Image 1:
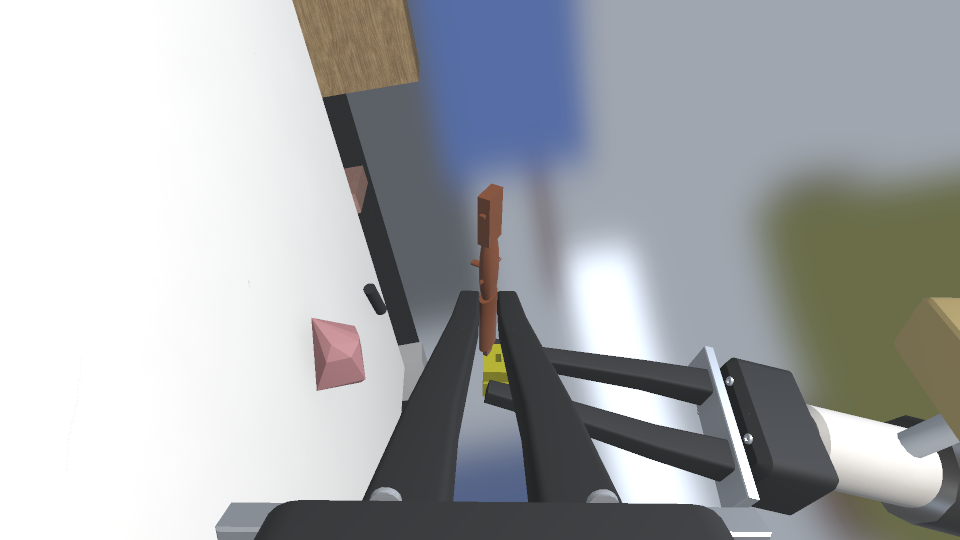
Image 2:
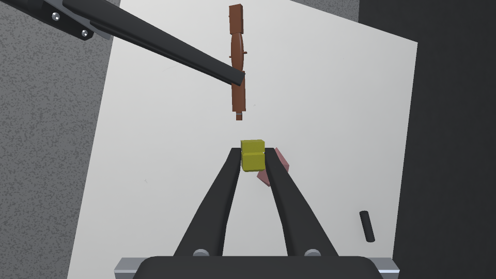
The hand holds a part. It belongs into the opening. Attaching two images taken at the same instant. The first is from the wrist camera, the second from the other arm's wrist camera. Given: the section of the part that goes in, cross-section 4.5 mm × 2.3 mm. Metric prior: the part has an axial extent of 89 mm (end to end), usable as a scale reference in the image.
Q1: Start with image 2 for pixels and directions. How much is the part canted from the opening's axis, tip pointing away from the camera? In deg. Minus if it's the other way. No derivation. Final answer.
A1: 0
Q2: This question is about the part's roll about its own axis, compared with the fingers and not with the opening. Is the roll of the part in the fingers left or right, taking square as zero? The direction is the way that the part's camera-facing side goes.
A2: left
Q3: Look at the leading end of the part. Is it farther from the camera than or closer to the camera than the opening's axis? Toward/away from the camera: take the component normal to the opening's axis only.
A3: farther
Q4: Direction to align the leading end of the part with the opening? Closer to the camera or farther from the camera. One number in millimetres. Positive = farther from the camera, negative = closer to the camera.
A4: -4.7
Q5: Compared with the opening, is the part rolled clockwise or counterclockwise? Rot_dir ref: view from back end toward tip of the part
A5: clockwise
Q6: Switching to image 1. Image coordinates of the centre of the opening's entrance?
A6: (498, 357)
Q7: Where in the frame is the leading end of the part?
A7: (487, 352)
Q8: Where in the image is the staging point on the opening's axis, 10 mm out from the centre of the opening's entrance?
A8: (498, 345)
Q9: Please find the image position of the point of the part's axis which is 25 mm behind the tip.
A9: (488, 316)
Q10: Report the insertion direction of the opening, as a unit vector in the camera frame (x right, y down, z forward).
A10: [-0.01, 0.74, 0.67]
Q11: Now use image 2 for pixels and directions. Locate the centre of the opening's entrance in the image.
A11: (252, 140)
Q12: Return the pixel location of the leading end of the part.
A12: (239, 120)
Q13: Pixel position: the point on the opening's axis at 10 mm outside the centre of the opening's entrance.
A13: (251, 128)
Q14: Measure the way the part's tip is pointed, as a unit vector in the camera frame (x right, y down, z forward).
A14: [0.02, 0.99, 0.12]
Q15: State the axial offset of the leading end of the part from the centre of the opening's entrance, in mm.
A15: 16.7
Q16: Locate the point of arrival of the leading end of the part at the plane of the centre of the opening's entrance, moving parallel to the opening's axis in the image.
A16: (239, 140)
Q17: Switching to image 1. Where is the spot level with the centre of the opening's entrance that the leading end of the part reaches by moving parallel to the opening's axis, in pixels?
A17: (486, 373)
